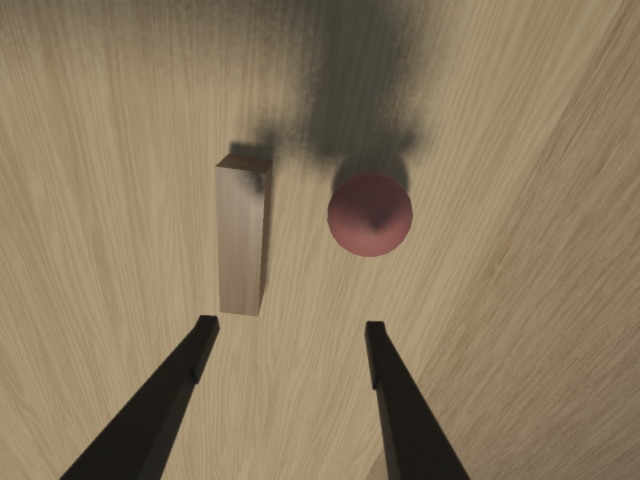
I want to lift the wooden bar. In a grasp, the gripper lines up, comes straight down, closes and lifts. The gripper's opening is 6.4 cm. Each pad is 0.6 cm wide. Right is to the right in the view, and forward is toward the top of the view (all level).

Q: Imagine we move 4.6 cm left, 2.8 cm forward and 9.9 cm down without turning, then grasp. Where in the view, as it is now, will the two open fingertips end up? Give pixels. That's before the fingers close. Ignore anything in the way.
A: (188, 183) and (283, 187)

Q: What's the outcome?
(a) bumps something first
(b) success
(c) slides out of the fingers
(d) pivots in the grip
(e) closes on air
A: b

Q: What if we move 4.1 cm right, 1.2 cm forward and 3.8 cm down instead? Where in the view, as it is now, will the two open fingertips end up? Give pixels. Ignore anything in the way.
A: (315, 253) and (437, 257)

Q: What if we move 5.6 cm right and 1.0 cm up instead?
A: (347, 342) and (503, 347)
